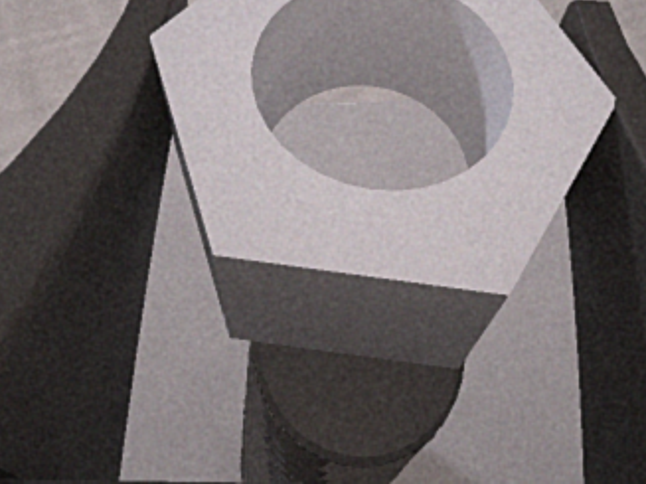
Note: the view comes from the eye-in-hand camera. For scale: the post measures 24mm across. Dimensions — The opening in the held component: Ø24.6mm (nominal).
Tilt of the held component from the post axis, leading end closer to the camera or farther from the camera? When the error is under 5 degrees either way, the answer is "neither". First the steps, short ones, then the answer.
Leading end at (365, 173)
20 mm back along its center line: (383, 71)
If it were straight, that would be at (396, 69)
The difference has a component of 5.9 px closer to the camera
At about 8.32 px/mm, that's 5.9 / 8.32 = 0.7 mm
Its back end leans asin(0.7 / 20) = 2° that way, so its leading end points farther from the camera
Answer: neither
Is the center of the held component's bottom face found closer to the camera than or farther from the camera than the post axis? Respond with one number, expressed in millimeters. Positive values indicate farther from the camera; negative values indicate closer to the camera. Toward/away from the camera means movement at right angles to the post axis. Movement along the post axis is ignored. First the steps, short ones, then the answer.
Leading end at (365, 173), post at (362, 335)
Gap along the axis ≈ 7.0 mm
Pushed straight on, it lands at (356, 201)
Its miss has a component of 121.6 px farther from the camera
Scale that way ≈ 8.54 px/mm
Offset = 121.6 / 8.54 = 14.2 mm
Answer: 14.2
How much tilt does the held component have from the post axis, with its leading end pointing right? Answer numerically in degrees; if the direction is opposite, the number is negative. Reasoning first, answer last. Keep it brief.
Leading end at (365, 173)
20 mm back along its center line: (383, 71)
If it were straight, that would be at (396, 69)
The difference has a component of 11.7 px left
At about 10.57 px/mm, that's 11.7 / 10.57 = 1.1 mm
Its back end leans asin(1.1 / 20) = 3° that way, so its leading end points right
Answer: 3
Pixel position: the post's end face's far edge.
(392, 244)
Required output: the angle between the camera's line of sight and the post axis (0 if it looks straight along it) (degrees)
19
